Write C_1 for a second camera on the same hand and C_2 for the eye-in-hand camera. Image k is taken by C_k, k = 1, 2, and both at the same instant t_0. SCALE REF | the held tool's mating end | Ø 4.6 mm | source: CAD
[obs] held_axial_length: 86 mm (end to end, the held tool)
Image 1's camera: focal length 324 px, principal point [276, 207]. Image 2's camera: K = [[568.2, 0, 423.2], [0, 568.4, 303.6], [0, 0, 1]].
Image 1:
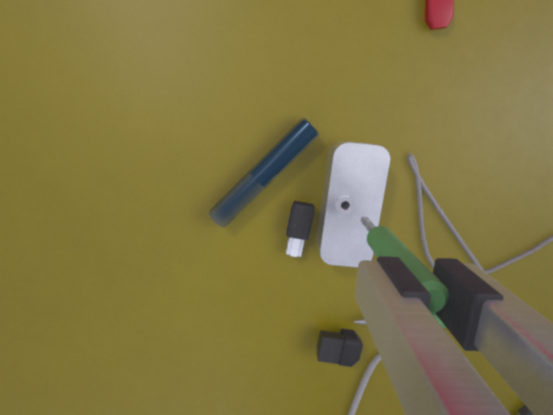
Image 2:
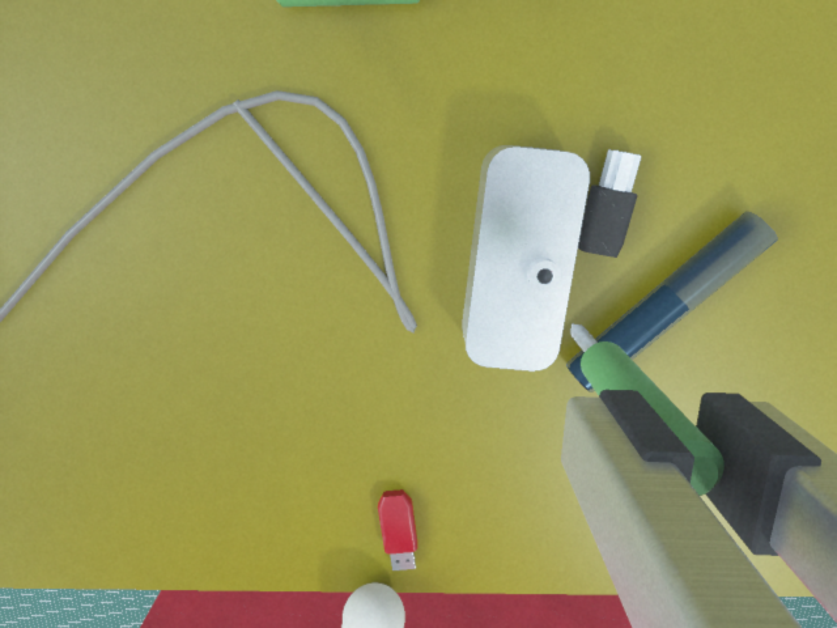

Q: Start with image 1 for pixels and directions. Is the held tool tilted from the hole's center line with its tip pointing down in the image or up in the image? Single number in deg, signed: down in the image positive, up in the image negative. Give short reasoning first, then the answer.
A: Tip at [361, 216]
50 mm back along its center line: [392, 253]
If it were straight, that would be at [392, 250]
The difference has a component of 3.1 px down in the image
At about 2.28 px/mm, that's 3.1 / 2.28 = 1.4 mm
Its tail end leans asin(1.4 / 50) = 2° that way, so its tip points up in the image
Final answer: -2
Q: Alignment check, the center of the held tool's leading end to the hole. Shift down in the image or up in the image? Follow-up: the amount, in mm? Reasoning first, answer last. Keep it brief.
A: Tip at [361, 216], hole at [345, 205]
Gap along the axis ≈ 44.4 mm
Pushed straight in, it lands at [345, 199]
Its miss has a component of 6.3 px up in the image
Scale that way ≈ 1.4 px/mm
Offset = 6.3 / 1.4 = 4.5 mm
Final answer: 4.5 mm down
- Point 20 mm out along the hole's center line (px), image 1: [351, 213]
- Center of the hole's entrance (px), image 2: [545, 276]
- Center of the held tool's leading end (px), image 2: [572, 325]
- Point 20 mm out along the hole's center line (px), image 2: [556, 290]
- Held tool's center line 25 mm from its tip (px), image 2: [595, 352]
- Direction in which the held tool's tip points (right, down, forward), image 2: [0.00, -0.27, 0.96]
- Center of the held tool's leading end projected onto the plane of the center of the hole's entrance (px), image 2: [544, 287]
